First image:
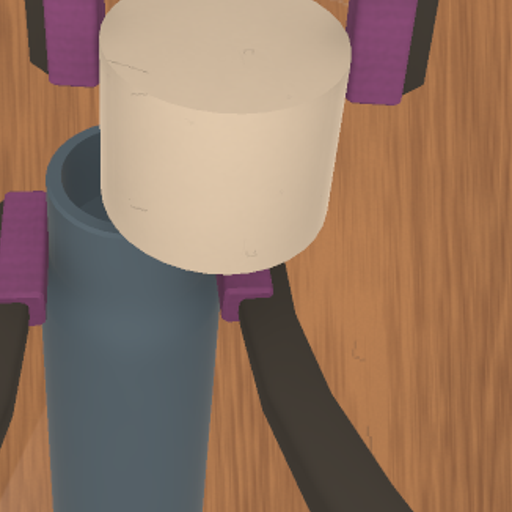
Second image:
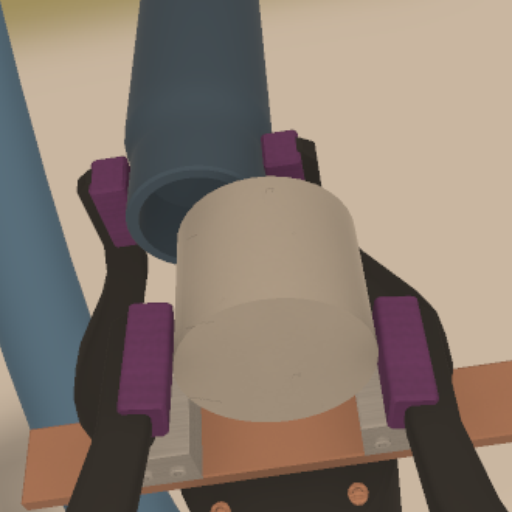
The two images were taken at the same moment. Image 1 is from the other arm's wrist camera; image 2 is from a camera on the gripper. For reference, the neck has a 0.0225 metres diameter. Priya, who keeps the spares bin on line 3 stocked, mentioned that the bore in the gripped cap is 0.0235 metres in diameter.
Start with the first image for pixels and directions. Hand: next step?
Move the gripped cap 10.5 mm to the left and 3.7 mm further from the camera. Then guide it straight on.
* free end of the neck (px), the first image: (131, 172)
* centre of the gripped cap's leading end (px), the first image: (212, 187)
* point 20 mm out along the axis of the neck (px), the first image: (132, 44)
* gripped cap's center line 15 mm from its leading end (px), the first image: (219, 90)
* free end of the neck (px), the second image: (198, 220)
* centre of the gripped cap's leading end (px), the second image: (266, 240)
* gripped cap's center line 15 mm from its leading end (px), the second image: (272, 318)
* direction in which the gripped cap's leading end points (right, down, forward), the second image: [-0.06, -0.59, 0.80]
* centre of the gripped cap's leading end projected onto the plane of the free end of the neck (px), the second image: (266, 232)
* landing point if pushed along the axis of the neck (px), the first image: (212, 197)
